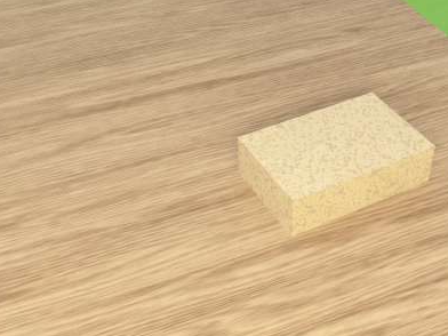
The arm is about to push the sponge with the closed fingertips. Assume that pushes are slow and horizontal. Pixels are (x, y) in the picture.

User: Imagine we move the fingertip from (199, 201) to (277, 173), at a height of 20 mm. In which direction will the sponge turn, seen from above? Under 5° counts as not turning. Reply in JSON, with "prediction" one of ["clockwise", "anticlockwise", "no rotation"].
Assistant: {"prediction": "no rotation"}
